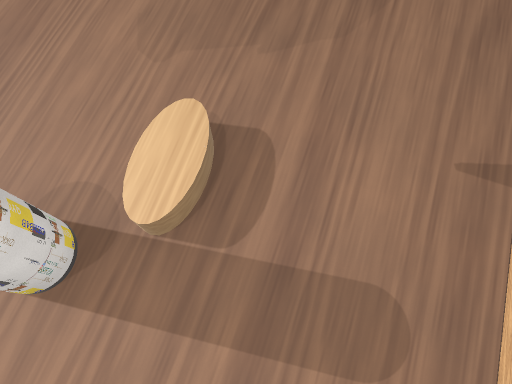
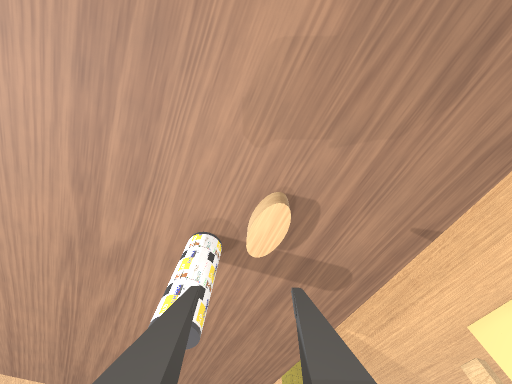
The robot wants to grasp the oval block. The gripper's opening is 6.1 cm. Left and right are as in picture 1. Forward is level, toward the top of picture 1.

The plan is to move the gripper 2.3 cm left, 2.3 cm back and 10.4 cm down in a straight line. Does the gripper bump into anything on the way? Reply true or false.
false
